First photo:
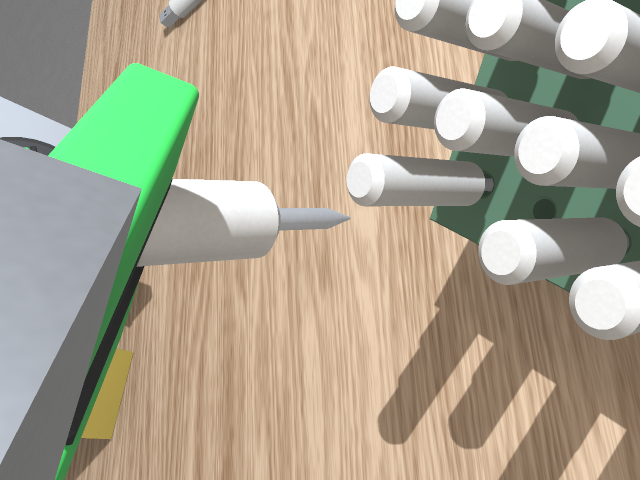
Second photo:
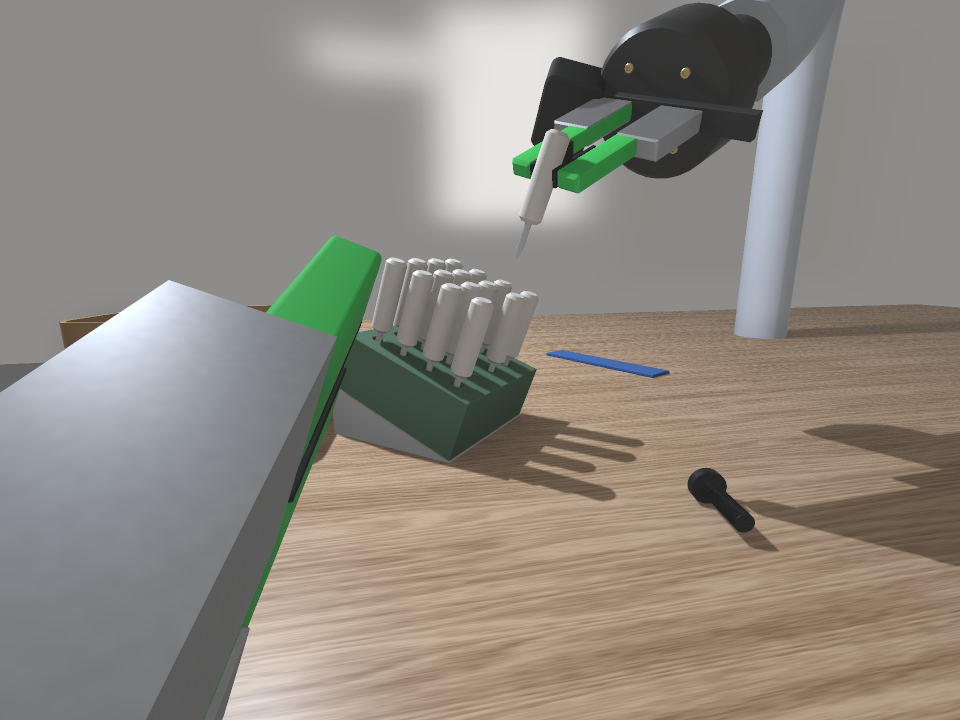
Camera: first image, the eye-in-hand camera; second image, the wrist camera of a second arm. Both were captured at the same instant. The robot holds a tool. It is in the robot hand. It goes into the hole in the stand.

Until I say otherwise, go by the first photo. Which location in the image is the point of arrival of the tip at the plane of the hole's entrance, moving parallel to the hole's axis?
(546, 214)
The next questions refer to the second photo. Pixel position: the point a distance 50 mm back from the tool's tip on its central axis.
(549, 160)
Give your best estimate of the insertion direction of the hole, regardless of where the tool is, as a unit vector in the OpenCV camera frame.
[-0.29, 0.88, 0.37]
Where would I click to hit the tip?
(516, 258)
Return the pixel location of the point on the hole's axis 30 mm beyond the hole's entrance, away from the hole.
(490, 330)
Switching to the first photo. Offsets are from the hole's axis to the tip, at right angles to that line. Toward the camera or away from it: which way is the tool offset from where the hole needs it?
Toward
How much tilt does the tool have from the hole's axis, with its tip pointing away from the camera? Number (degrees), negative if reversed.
0
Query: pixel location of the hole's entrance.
(542, 211)
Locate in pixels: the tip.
(349, 218)
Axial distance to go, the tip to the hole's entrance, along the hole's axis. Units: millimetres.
72.4 mm
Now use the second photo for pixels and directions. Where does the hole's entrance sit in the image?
(475, 376)
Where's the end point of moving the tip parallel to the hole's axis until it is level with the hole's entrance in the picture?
(476, 375)
